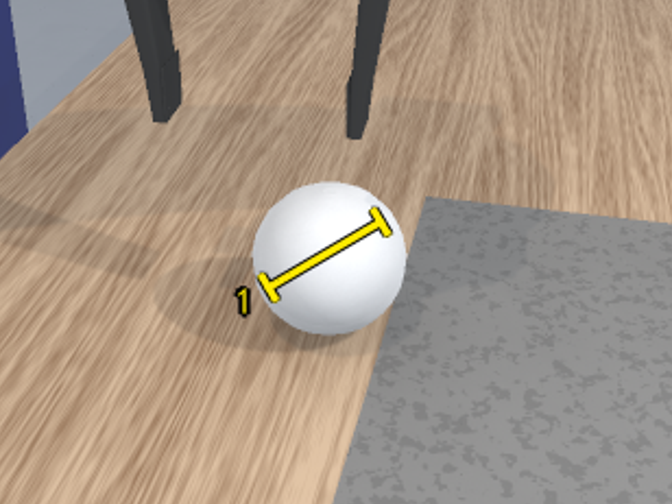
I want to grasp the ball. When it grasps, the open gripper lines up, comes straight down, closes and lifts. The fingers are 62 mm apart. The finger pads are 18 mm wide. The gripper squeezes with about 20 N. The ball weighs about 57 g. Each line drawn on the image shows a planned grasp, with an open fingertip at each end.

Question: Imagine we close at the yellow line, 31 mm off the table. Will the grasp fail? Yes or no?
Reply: No
